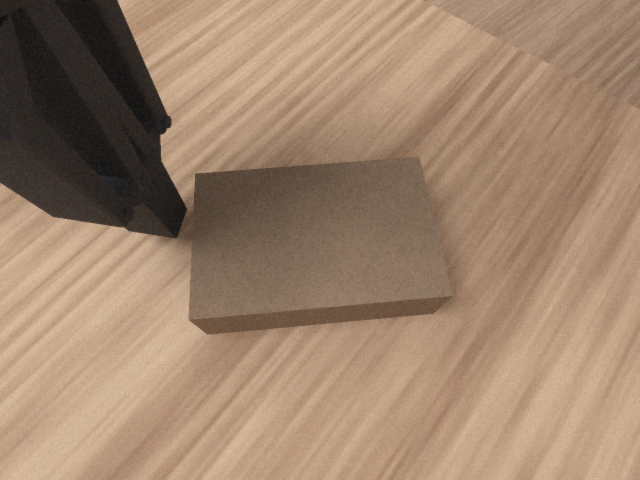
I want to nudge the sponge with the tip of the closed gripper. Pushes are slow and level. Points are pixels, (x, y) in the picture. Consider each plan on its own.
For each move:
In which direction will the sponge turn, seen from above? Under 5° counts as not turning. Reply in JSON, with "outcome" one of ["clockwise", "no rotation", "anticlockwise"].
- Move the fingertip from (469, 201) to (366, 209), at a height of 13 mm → {"outcome": "anticlockwise"}
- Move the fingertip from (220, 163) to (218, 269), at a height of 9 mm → {"outcome": "anticlockwise"}
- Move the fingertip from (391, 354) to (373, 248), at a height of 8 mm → {"outcome": "anticlockwise"}
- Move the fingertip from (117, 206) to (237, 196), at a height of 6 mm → {"outcome": "clockwise"}
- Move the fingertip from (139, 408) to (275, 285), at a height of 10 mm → {"outcome": "clockwise"}
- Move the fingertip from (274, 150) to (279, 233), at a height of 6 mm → {"outcome": "anticlockwise"}
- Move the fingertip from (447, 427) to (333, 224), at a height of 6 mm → {"outcome": "anticlockwise"}
